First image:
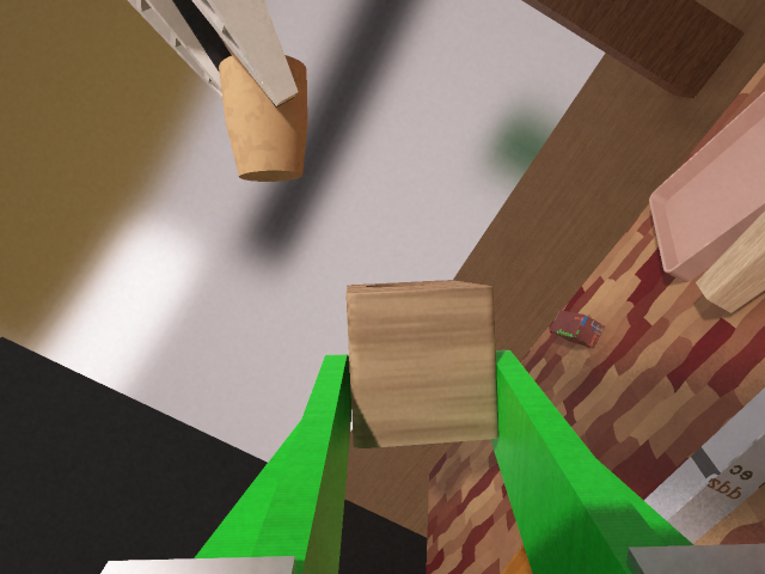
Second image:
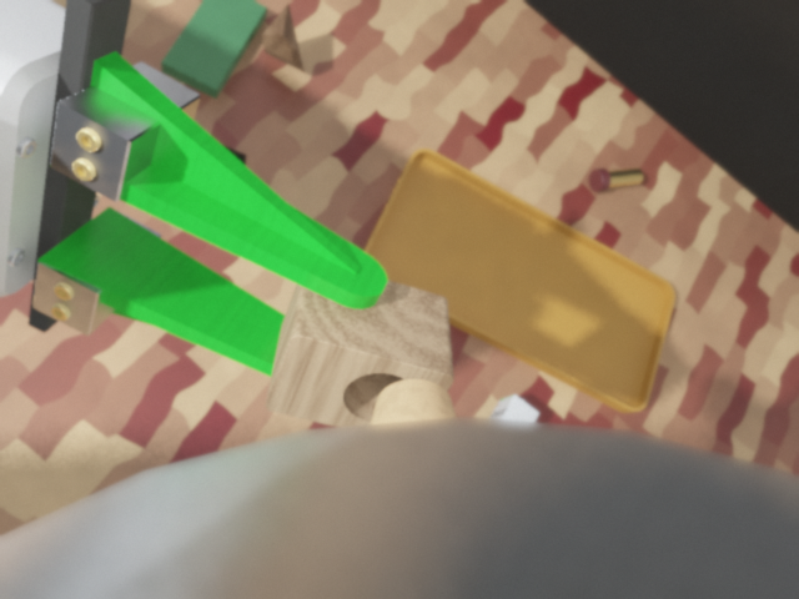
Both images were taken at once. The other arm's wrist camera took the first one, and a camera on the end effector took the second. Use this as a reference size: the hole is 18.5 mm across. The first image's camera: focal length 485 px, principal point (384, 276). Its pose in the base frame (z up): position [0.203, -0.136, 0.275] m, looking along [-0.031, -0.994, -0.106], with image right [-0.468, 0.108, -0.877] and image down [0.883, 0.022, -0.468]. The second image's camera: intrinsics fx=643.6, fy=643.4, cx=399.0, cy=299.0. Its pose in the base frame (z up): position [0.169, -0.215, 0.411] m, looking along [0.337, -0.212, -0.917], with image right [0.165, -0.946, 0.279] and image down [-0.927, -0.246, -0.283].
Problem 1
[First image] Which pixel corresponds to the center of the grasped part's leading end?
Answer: (271, 176)
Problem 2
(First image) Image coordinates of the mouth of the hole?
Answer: (404, 284)
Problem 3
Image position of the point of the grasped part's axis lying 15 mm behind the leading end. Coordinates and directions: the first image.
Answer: (266, 109)
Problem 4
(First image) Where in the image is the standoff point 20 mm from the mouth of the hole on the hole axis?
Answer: (400, 200)
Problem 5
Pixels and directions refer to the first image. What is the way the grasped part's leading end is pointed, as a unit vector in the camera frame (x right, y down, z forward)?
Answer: [0.06, 1.00, 0.04]
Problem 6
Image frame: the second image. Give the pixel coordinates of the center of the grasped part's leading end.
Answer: (414, 405)
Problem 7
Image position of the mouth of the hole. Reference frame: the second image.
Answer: (380, 398)
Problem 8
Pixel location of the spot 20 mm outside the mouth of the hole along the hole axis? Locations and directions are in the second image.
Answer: (378, 468)
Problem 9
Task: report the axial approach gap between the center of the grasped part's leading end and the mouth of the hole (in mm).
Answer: 26.1 mm
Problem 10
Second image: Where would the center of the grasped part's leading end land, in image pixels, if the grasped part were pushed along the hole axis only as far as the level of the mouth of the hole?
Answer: (411, 311)
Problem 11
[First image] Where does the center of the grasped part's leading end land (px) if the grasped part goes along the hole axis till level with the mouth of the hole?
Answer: (277, 291)
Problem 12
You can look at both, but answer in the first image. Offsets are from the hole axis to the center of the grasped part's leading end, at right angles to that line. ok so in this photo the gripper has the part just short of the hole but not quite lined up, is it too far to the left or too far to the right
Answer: too far to the left
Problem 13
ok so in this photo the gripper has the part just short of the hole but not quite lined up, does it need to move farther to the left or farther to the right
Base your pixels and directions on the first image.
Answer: farther to the right
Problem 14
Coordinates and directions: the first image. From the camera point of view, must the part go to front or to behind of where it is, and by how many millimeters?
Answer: To behind, 3.0 mm
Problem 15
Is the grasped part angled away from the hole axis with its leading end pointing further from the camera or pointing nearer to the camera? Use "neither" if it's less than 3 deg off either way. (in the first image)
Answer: neither
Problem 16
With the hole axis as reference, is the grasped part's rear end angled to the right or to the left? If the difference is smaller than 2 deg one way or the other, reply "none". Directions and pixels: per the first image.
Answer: none
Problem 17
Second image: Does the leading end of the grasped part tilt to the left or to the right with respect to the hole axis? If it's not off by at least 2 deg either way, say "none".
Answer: none
